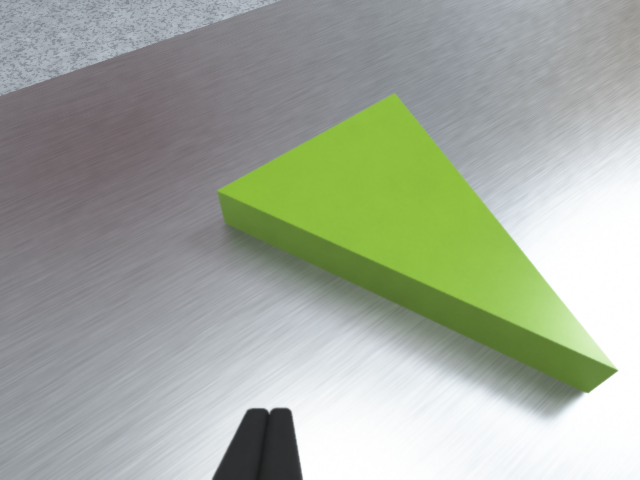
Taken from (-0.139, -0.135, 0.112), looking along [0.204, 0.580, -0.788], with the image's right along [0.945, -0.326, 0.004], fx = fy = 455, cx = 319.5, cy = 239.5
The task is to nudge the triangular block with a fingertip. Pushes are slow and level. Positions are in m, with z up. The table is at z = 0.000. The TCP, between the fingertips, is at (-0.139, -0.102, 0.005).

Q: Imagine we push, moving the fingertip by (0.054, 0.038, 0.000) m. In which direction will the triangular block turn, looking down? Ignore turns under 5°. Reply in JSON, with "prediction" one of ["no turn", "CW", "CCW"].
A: {"prediction": "CCW"}

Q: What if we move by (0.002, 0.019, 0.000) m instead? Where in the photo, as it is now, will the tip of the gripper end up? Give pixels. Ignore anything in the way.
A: (256, 346)
